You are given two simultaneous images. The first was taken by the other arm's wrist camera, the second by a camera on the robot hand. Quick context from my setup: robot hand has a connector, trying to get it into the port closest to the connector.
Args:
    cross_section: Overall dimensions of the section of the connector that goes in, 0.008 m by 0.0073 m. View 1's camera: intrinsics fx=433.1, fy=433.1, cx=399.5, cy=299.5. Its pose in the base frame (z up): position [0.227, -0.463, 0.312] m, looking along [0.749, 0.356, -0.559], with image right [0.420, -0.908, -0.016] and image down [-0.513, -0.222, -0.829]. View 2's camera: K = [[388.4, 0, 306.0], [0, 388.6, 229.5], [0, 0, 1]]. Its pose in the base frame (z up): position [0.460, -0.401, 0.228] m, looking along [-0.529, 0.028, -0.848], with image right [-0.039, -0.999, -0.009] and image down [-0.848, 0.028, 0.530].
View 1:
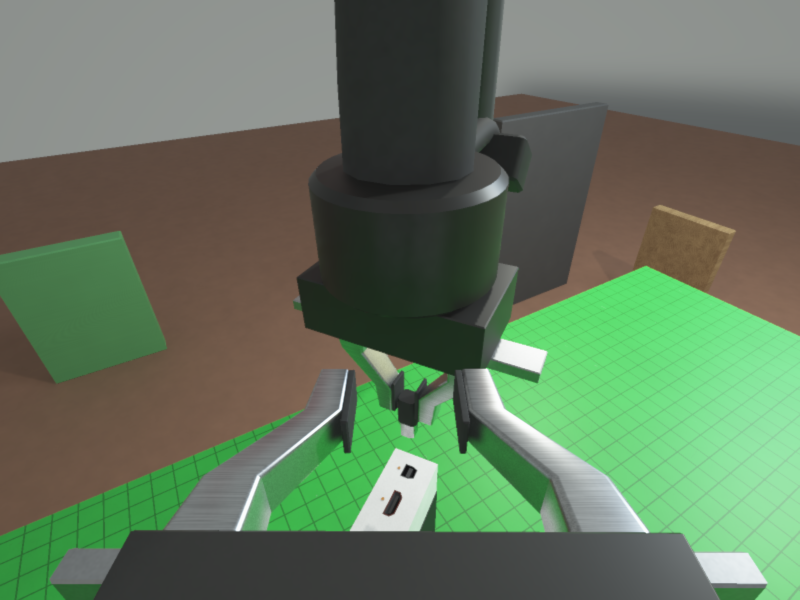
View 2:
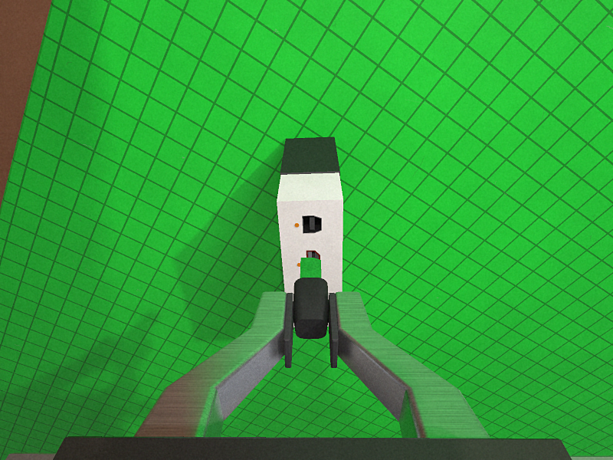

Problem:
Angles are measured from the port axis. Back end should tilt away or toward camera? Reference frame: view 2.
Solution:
toward

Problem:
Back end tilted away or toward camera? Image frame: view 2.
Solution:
away

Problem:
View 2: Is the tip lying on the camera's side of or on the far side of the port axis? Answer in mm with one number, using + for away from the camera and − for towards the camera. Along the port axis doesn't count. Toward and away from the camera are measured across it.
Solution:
-3

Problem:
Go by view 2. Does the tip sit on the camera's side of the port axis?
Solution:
yes
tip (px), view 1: [410, 432]
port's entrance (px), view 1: [409, 472]
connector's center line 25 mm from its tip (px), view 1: [409, 402]
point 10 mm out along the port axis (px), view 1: [409, 461]
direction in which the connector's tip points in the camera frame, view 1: [0.04, 0.80, 0.59]
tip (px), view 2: [310, 265]
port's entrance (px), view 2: [312, 224]
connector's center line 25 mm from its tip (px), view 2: [310, 317]
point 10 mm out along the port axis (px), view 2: [312, 236]
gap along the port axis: 33 mm
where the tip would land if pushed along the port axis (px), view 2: [310, 219]
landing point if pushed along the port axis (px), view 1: [410, 468]

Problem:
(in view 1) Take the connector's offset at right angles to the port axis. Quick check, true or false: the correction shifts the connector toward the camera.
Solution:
True

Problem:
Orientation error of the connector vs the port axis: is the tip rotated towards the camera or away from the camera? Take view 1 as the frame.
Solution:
away

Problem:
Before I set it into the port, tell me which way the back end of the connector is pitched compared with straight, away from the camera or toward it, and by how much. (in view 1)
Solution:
Toward the camera by 2°
